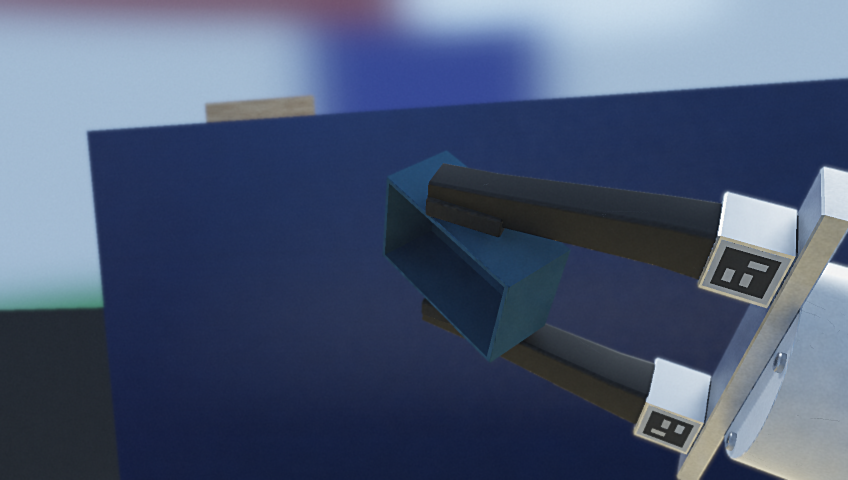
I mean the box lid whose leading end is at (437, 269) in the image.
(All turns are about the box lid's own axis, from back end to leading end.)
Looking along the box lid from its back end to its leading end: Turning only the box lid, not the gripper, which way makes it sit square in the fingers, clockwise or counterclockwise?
Clockwise

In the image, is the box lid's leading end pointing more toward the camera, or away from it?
Toward
